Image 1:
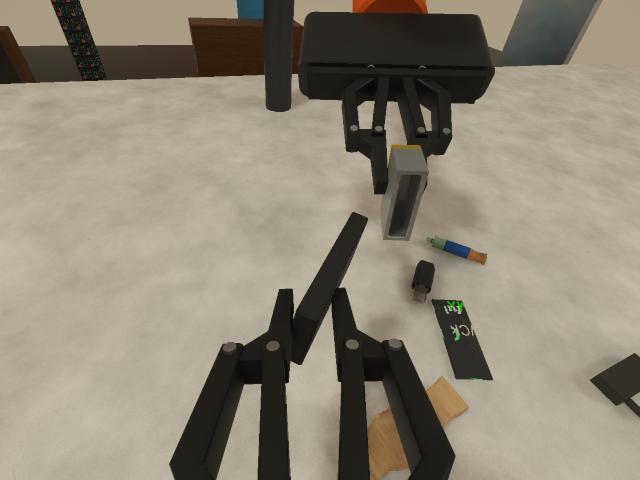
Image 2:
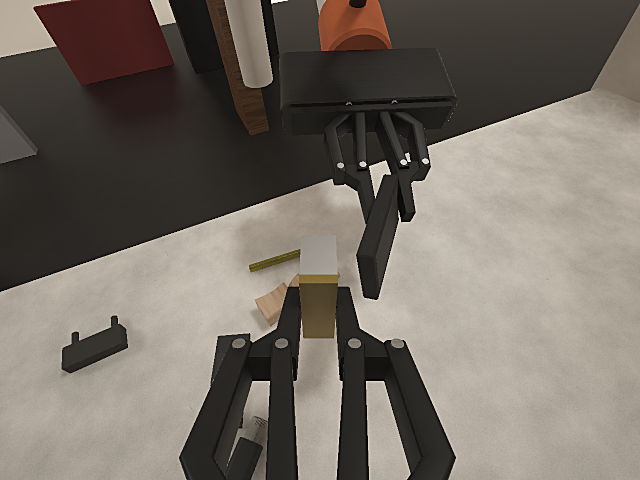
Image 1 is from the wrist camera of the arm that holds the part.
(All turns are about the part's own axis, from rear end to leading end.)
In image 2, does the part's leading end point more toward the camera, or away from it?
toward
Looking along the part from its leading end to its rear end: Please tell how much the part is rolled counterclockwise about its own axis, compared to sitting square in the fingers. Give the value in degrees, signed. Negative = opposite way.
12
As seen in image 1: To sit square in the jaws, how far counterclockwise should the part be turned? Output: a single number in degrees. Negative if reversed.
12
